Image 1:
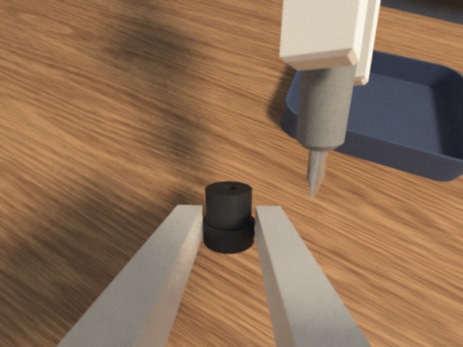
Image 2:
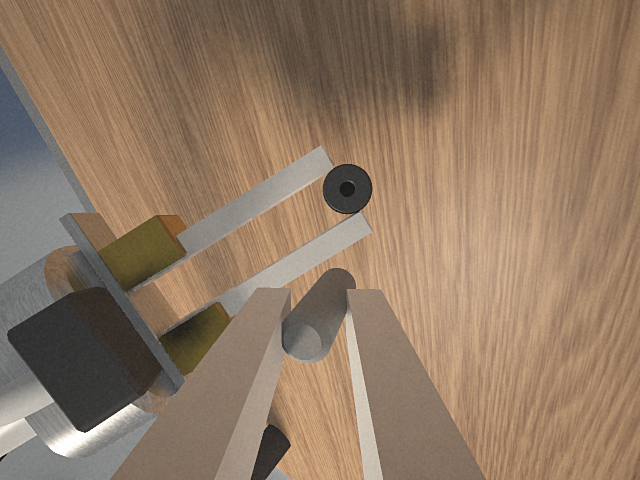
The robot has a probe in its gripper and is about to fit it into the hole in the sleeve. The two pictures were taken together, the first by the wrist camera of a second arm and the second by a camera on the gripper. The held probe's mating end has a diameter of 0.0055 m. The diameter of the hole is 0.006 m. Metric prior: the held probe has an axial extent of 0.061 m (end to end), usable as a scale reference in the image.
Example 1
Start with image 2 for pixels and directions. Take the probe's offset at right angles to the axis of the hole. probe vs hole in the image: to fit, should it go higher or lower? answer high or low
high
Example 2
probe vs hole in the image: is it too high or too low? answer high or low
low
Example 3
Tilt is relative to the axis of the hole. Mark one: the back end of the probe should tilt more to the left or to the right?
right
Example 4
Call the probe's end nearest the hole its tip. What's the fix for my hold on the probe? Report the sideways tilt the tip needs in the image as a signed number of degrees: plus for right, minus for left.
-10°
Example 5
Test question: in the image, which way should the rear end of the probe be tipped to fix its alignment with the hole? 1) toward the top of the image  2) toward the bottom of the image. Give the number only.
1
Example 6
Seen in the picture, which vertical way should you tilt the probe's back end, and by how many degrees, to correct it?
Up, 3°
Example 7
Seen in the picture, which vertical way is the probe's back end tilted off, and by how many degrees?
Down, 3°
